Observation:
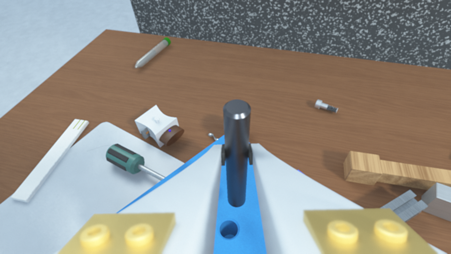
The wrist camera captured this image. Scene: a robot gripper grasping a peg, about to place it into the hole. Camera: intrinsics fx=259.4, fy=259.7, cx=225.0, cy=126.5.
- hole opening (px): (228, 228)
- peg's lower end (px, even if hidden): (236, 199)
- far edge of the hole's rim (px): (228, 219)
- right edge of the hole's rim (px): (237, 228)
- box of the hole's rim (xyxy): [219, 219, 237, 238]
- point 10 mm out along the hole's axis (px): (228, 222)
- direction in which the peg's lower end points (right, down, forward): [0.03, 0.67, 0.74]
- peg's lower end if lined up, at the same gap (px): (227, 219)
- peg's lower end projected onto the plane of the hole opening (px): (236, 209)
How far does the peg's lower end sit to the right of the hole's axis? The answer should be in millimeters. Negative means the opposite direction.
6.1
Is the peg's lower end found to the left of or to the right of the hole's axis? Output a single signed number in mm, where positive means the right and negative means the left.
6.1
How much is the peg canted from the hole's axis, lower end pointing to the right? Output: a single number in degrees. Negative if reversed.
-1
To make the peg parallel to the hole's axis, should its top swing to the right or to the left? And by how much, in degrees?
left, 1°
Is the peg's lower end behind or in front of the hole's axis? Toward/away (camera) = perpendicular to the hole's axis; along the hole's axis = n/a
behind
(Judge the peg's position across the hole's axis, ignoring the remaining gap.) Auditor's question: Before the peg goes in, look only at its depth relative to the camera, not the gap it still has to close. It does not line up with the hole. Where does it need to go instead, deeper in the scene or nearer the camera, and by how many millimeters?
Nearer the camera, 12.5 mm
